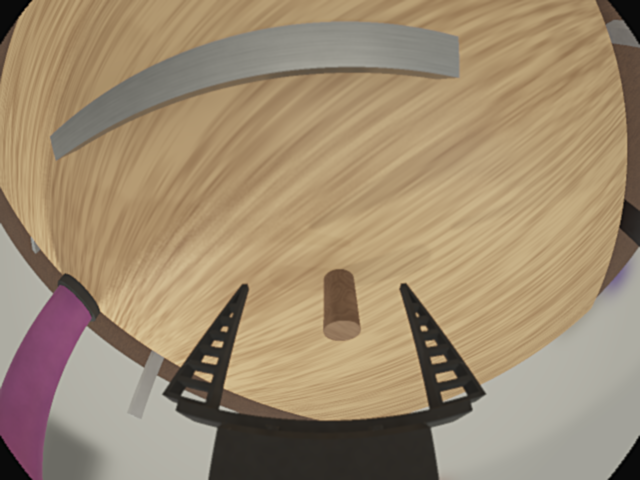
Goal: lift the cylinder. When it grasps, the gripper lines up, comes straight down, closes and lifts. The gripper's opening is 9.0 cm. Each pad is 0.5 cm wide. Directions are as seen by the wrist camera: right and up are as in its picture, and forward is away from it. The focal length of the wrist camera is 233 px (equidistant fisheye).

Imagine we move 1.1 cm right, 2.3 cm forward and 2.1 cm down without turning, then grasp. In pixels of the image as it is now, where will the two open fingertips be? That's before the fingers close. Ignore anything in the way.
(275, 310) and (402, 308)

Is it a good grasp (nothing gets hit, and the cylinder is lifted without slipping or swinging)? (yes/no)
yes

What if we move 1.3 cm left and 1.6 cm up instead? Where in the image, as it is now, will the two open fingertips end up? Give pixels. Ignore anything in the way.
(228, 259) and (380, 259)

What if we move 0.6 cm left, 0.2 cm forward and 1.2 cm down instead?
(241, 304) and (388, 305)
